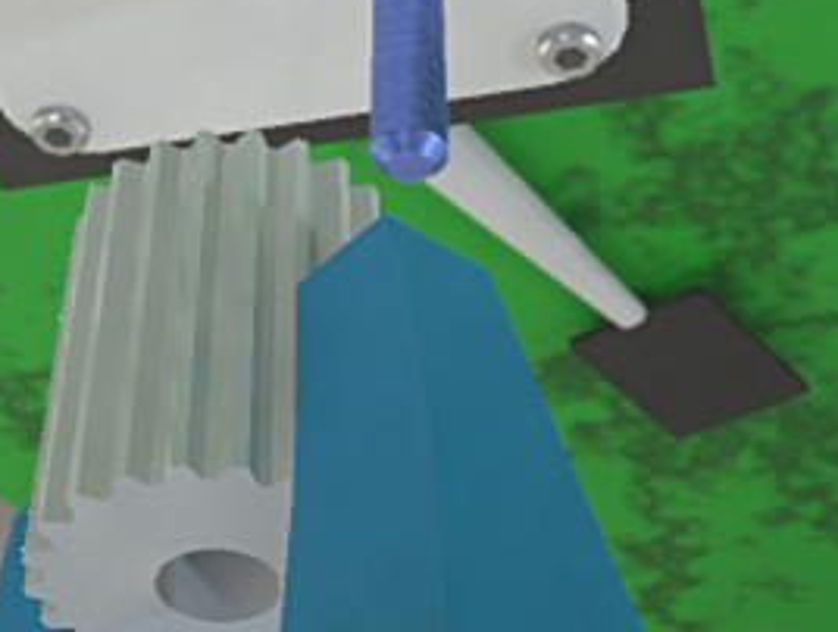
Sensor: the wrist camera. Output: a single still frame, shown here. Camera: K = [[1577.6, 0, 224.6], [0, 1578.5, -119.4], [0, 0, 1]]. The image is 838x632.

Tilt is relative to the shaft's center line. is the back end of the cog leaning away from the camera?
no
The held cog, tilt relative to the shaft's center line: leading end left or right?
Left
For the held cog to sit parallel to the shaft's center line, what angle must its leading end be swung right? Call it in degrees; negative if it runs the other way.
2
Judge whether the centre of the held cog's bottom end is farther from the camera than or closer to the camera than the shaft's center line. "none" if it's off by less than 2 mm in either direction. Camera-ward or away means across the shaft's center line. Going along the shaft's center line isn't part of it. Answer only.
Closer
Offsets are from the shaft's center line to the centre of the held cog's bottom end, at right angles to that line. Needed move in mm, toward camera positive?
-4.2 mm
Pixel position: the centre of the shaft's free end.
(409, 167)
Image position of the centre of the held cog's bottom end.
(235, 246)
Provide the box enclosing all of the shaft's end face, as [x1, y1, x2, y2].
[386, 151, 433, 182]
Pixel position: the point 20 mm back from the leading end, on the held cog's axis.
(220, 536)
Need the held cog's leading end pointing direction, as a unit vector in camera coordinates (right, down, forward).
[0.04, -0.56, 0.82]
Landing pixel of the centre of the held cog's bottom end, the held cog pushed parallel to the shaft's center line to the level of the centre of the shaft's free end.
(247, 116)
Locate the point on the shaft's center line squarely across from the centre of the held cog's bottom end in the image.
(410, 298)
